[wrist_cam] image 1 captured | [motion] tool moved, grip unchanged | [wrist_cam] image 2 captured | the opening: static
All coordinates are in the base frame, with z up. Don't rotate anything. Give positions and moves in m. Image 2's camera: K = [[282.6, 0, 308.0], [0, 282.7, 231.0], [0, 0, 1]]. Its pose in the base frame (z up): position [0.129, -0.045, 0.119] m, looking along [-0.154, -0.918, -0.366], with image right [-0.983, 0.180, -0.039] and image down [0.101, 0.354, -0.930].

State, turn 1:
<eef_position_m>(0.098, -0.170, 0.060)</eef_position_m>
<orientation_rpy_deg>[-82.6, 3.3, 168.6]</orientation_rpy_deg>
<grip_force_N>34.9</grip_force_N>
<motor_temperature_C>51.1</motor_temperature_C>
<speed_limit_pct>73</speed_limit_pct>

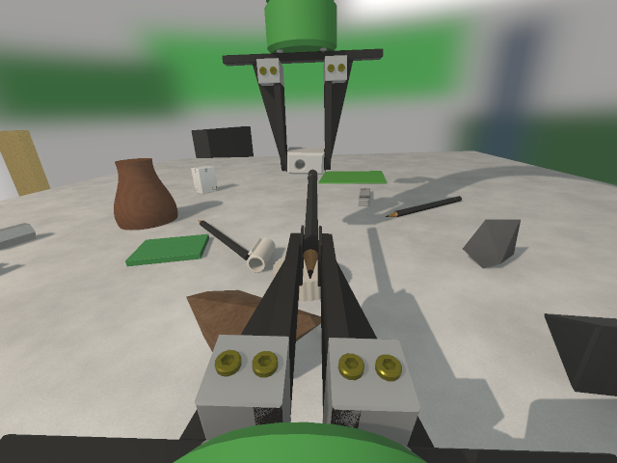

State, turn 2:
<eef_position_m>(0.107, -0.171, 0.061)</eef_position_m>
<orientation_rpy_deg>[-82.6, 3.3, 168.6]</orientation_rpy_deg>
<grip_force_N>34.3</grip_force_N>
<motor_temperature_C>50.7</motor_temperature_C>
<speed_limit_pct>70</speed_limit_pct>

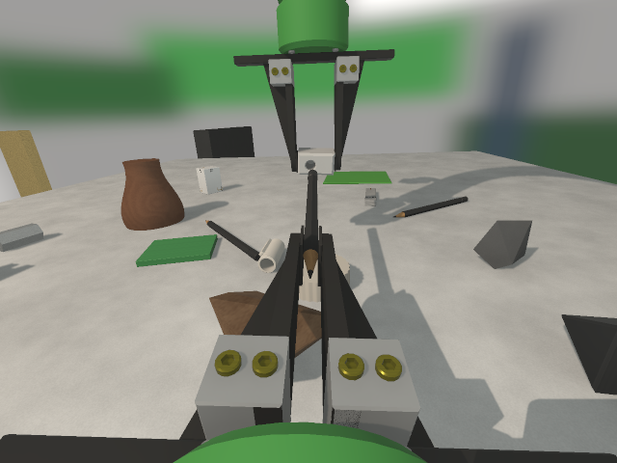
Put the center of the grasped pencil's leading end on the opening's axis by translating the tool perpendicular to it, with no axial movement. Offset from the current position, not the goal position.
(0.002, 0.000, 0.004)
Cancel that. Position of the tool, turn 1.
(0.098, -0.170, 0.060)
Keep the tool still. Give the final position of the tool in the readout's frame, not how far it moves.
(0.107, -0.171, 0.061)
